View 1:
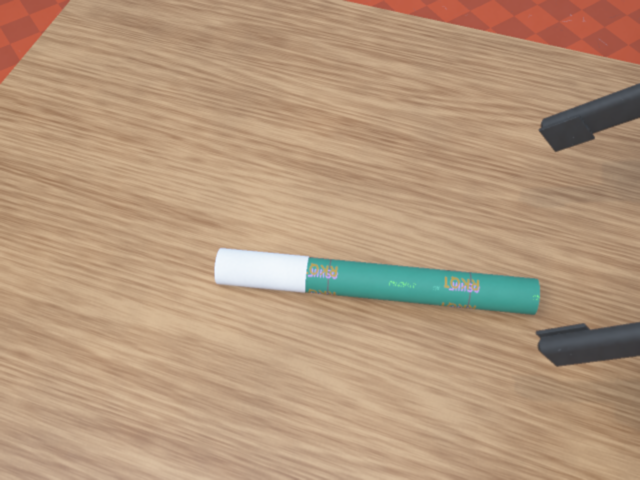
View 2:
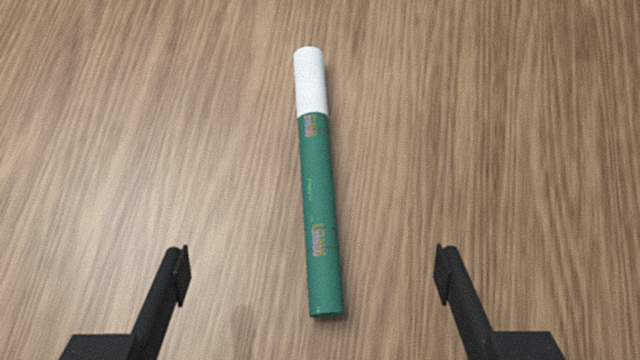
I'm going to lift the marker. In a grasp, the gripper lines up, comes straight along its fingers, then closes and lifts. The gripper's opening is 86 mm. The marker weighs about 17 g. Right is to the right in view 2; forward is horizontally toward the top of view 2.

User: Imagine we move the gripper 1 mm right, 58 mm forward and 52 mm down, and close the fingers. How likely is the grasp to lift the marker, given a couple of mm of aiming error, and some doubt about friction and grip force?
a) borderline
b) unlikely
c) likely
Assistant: a
